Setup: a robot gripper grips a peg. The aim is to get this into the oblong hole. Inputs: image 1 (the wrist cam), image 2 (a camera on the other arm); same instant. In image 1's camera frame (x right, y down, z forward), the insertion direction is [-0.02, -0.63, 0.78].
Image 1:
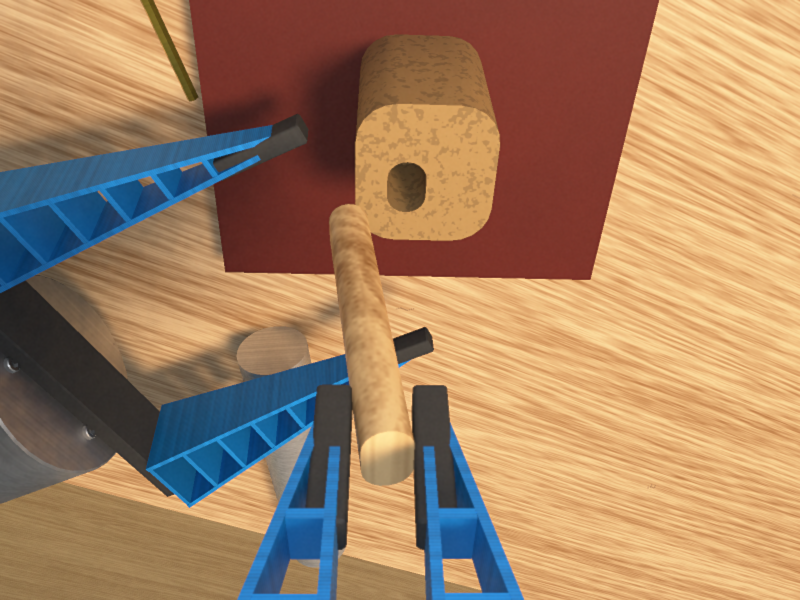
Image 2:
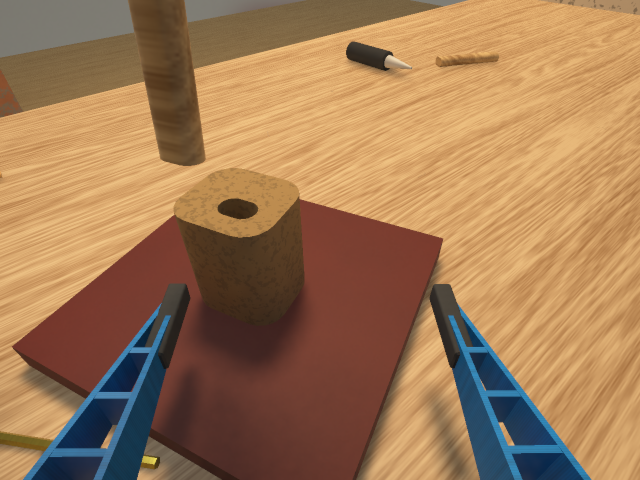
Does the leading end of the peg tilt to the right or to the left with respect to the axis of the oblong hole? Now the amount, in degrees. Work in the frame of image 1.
left, 8 deg

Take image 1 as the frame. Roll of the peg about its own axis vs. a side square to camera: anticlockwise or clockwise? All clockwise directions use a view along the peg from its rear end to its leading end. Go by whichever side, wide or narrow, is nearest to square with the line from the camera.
clockwise

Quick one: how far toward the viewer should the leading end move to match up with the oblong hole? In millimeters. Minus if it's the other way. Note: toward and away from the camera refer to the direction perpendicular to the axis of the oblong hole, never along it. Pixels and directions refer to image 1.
-4

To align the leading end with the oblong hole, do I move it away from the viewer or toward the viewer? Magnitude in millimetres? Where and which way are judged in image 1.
away, 4 mm

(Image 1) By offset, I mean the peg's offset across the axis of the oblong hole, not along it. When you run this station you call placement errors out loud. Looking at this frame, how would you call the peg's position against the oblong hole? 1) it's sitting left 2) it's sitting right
1

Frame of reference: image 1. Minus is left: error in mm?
-13 mm
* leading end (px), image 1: (348, 229)
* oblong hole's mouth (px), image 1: (406, 187)
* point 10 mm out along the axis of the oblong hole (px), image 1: (407, 210)
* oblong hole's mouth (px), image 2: (237, 208)
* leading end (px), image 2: (183, 157)
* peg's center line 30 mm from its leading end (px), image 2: (161, 29)
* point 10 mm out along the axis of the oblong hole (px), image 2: (232, 182)
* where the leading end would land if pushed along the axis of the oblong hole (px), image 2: (202, 228)
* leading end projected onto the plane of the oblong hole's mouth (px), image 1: (352, 172)

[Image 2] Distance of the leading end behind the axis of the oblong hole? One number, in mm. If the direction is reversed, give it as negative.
-7
